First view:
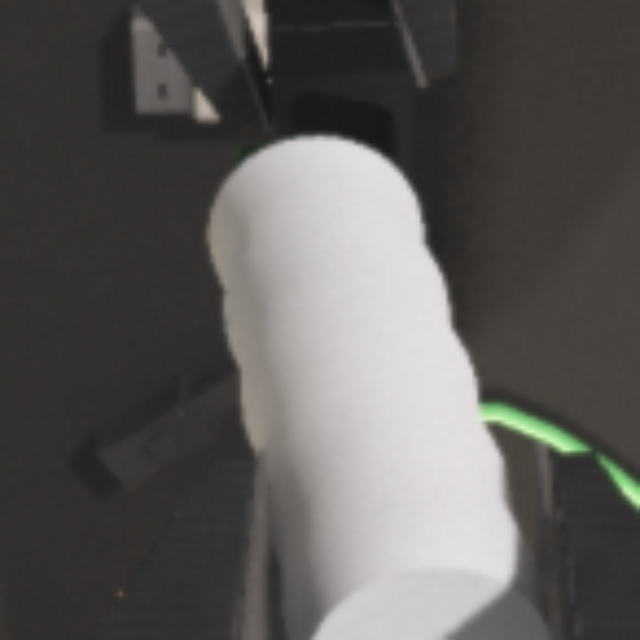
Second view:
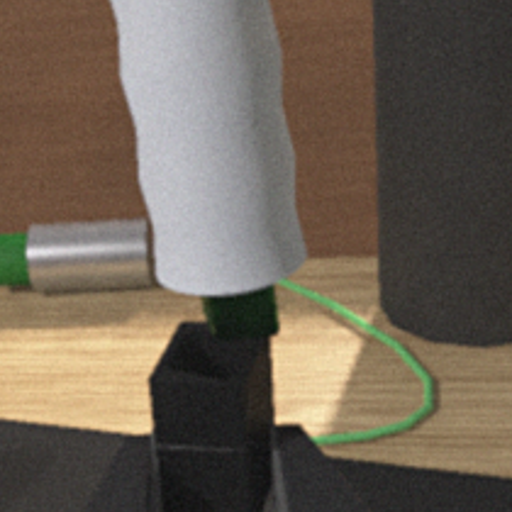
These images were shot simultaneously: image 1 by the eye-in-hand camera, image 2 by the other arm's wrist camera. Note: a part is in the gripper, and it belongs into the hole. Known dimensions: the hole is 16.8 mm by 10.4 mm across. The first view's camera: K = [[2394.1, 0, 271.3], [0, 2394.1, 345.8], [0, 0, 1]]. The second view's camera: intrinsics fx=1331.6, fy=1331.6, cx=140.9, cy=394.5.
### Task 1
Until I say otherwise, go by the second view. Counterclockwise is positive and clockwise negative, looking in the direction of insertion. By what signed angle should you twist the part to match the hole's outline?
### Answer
-23°

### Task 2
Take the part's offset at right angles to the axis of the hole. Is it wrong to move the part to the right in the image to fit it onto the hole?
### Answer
Yes

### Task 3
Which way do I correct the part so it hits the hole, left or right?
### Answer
left

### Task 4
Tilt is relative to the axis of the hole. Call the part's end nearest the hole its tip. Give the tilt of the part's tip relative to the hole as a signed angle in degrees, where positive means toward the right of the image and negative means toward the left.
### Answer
+5°

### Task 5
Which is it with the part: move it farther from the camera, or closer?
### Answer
Move it farther from the camera, 1.6 mm.

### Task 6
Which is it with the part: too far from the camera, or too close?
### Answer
Too close to the camera, 1.6 mm.

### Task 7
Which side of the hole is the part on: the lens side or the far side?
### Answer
the lens side
